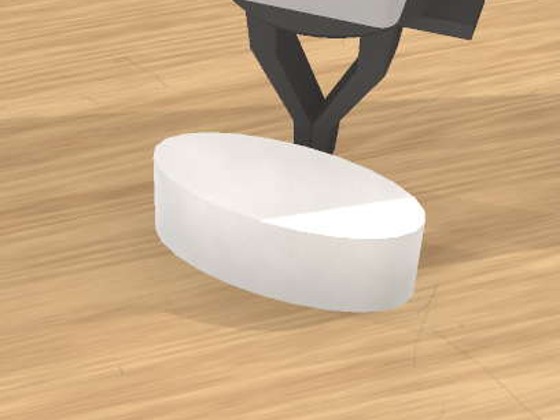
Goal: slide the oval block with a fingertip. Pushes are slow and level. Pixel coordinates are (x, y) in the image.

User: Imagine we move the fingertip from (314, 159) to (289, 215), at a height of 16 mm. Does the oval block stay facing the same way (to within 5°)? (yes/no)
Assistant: yes
